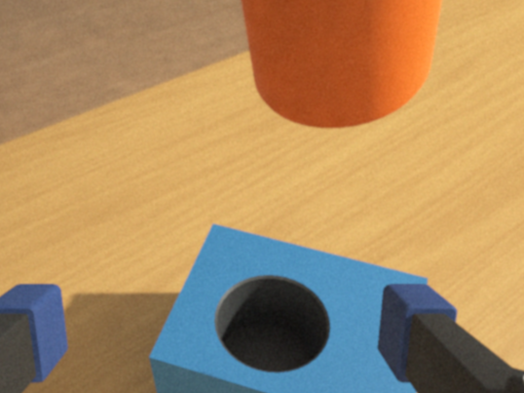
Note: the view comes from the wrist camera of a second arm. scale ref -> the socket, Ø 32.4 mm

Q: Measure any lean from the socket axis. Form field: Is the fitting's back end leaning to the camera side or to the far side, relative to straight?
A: The back end leans 7° to the camera side.
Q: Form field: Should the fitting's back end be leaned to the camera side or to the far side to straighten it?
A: The back end should be leaned 7° to the far side.
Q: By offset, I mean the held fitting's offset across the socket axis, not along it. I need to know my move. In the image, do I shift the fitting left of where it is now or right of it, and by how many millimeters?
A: Left of it, 4.2 mm
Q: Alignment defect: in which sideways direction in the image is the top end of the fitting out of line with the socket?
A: Left
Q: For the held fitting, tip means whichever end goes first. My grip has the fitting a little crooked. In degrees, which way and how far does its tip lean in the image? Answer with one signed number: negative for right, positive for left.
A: -11°
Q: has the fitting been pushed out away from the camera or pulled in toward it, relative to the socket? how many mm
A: pushed out away from the camera, 9.2 mm
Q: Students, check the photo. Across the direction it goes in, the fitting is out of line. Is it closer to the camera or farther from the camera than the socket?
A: Farther
